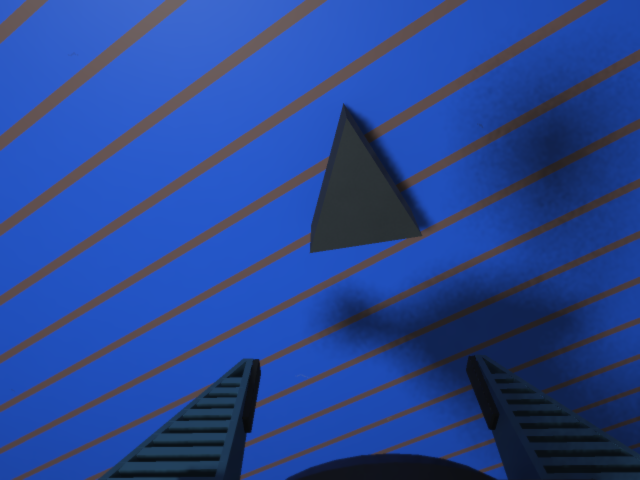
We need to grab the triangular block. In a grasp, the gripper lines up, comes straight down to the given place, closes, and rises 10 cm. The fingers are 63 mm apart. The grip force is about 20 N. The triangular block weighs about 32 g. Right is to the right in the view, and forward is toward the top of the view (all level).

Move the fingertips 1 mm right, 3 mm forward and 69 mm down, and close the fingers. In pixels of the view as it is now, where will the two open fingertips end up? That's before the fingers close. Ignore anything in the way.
(282, 245) and (424, 242)

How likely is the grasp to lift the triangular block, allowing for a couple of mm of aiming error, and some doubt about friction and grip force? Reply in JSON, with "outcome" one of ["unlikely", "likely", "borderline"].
{"outcome": "borderline"}
